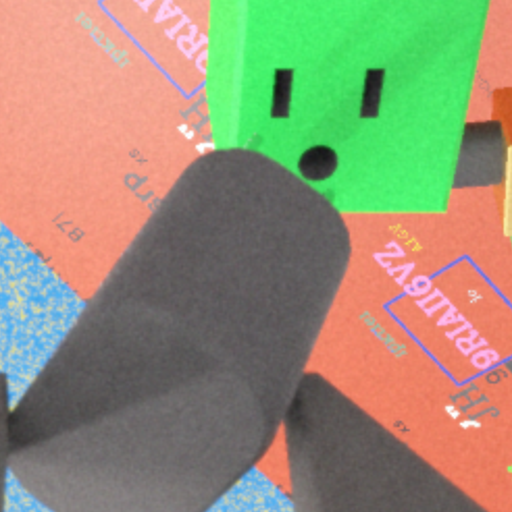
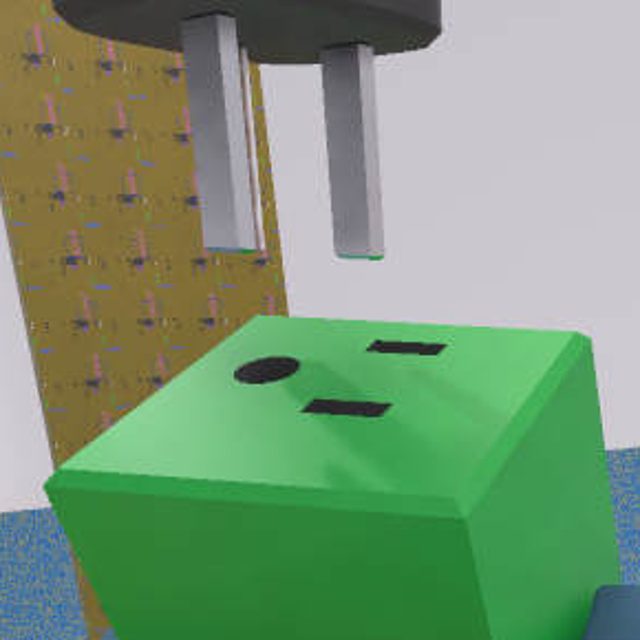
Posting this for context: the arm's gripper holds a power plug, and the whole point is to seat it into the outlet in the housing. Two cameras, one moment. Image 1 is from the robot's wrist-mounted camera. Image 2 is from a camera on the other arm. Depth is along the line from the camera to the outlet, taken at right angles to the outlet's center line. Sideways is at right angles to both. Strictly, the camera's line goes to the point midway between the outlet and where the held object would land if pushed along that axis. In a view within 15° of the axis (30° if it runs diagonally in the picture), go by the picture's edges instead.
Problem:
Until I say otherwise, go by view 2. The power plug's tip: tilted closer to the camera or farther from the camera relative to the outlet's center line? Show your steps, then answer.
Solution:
If it were straight, the power plug would be seen about 73° from end-on
It's seen about 90° from end-on
Its back end leans 90 - 73 = 17° farther from the camera, so its tip points closer to the camera
=> closer

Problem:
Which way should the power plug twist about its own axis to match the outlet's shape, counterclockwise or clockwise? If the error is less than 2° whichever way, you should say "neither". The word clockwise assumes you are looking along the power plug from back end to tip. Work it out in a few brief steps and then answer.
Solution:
Across its tip, its midline runs from (194, 250) to (337, 258)
Matched to the outlet, that would run from (223, 252) to (309, 256)
So it's rolled about 30° clockwise
=> counterclockwise

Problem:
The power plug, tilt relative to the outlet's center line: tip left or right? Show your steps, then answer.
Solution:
Tip at (269, 254)
20 mm back along its center line: (248, 17)
If it were straight, that would be at (197, 15)
The difference has a component of 49.9 px right
At about 12.28 px/mm, that's 49.9 / 12.28 = 4.1 mm
Its back end leans asin(4.1 / 20) = 12° that way, so its tip points left
=> left

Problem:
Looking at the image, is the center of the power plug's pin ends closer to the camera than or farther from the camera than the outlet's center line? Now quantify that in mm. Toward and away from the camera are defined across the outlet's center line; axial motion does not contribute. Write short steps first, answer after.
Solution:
View 2: tip at (269, 254), outlet at (325, 373)
View 1: tip at (263, 201), outlet at (322, 126)
Let g be the gap along the axis, d the offset away from view 2's camera, and s the offset to the right in view 2
s ≈ -1.8 mm
In view 2 it looks 11.5 mm out along the axis: 0.92 g + 0.39 d = 11.5
In view 1 it looks -10.9 mm across the axis (right is positive): -0.98 d - 0.21 s = -10.9
Solving: g = 7.6 mm, d = 11.5 mm
=> farther, 11.5 mm

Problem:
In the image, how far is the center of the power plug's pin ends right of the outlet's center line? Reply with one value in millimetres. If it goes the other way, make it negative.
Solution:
-1.8

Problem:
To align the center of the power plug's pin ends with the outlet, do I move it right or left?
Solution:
right

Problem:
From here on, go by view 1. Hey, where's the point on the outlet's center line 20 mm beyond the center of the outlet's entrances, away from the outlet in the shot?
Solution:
(343, 196)

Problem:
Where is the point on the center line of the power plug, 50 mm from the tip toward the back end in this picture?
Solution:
(147, 407)

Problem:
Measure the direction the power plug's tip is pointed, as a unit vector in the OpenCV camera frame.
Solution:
[0.36, -0.61, 0.71]

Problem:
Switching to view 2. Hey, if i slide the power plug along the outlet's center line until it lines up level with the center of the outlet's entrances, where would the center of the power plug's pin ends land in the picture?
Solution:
(292, 331)

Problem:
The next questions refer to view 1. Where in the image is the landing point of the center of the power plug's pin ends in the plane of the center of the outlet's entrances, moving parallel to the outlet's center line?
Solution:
(258, 175)
